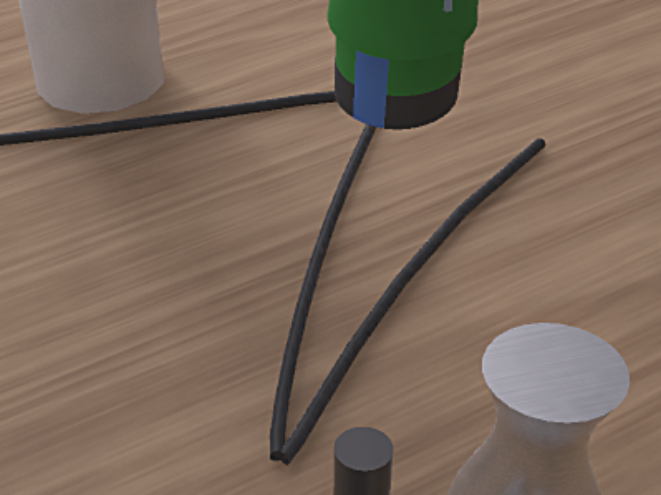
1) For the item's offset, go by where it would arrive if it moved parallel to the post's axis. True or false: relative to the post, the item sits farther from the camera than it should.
True

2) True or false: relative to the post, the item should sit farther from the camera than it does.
False

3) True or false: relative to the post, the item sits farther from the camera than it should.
True

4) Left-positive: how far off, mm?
-1.5 mm

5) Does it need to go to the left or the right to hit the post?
left

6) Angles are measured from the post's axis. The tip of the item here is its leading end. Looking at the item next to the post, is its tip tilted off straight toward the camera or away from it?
Its tip is tilted off away from the camera.

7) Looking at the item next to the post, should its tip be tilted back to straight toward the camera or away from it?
Its tip should be tilted back toward the camera.

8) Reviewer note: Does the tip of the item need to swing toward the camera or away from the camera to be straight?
The tip needs to swing 6.8° toward the camera.
